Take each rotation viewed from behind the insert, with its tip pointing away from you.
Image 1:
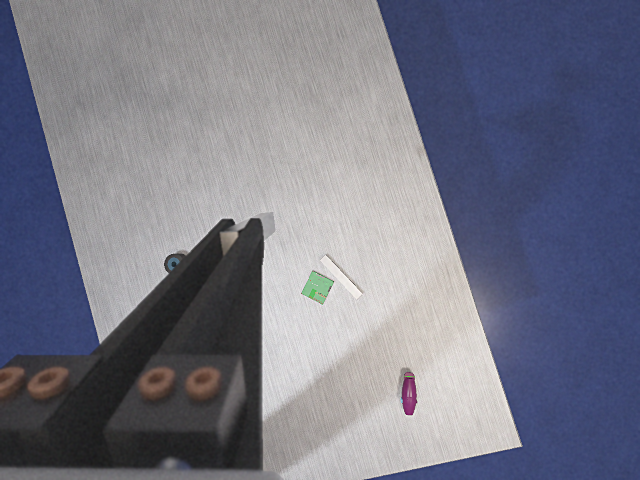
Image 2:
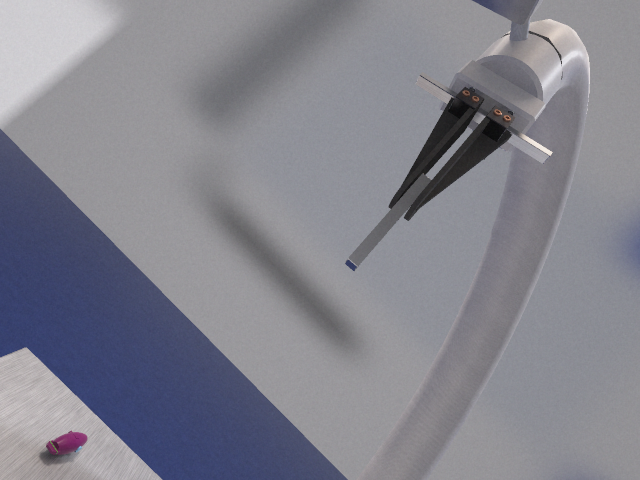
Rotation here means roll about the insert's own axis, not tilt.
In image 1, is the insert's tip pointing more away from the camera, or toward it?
Away
